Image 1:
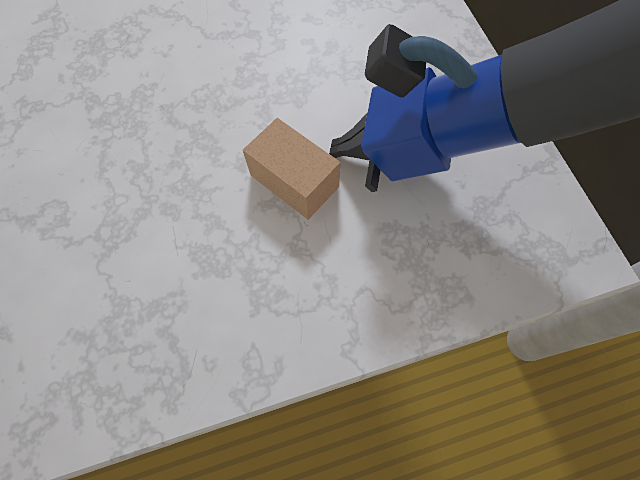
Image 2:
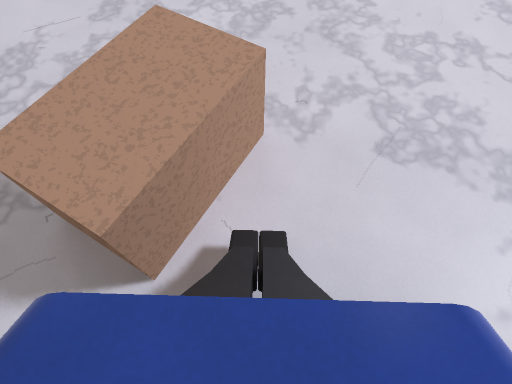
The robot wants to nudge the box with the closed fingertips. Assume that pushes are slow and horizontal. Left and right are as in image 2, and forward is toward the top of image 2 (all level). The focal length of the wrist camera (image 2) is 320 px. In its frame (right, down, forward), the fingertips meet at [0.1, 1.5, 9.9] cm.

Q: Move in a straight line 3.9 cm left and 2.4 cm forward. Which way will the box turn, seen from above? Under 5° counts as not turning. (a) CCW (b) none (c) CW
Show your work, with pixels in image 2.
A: The push goes from [258, 239] to [144, 174].
In image 2, it goes mostly left.
The center of mass is at [155, 140]. Projected to the push's height, it's at [165, 162].
The push's line passes below the center of mass.
Pushing left, below the center of mass, turns it clockwise.
Answer: c
